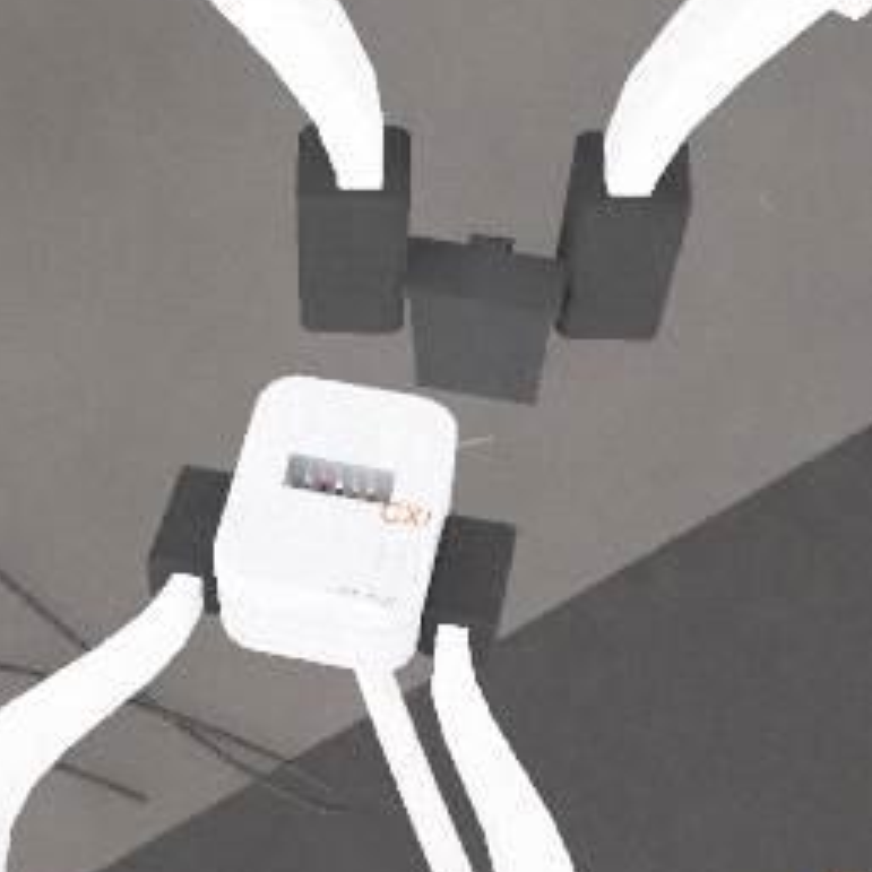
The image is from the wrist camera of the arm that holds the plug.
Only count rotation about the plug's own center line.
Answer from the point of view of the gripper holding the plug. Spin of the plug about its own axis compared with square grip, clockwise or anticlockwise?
Clockwise
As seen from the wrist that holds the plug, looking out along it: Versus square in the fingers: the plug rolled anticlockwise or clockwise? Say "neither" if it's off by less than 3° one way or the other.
Clockwise
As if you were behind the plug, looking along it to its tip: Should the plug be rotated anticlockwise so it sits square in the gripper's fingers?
Yes
